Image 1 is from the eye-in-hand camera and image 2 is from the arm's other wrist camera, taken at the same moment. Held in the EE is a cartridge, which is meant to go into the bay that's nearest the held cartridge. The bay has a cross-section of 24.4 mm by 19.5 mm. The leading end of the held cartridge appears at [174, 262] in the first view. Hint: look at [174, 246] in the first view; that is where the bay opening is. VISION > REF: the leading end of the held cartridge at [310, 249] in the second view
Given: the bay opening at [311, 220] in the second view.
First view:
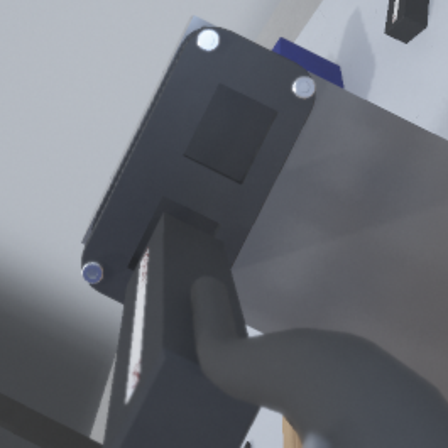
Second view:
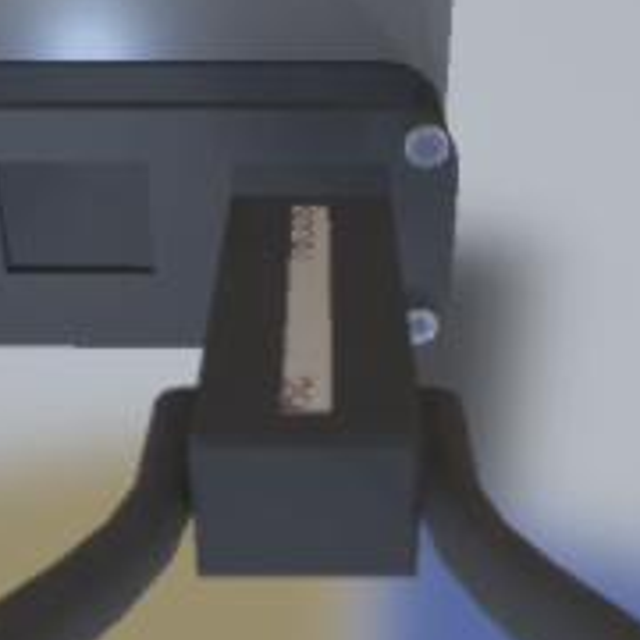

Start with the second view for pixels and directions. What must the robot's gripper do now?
It's lined up and straight, so push it straight in.

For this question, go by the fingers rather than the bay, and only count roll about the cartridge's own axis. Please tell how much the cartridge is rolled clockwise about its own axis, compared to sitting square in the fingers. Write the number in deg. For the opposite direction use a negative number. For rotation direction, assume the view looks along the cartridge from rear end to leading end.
0.0

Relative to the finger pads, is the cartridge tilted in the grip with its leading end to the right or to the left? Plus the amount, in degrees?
0.0°
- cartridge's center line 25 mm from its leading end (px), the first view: [176, 311]
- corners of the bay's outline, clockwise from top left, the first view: [162, 195], [221, 224], [185, 296], [126, 267]
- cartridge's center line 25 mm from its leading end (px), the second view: [309, 330]
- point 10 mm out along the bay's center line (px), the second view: [310, 246]
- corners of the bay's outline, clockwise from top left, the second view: [232, 161], [390, 162], [385, 275], [236, 274]
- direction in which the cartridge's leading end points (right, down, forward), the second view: [0.00, -0.48, 0.88]
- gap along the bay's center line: 10.8 mm
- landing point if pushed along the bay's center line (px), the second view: [311, 220]
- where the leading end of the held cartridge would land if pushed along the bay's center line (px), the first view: [174, 246]
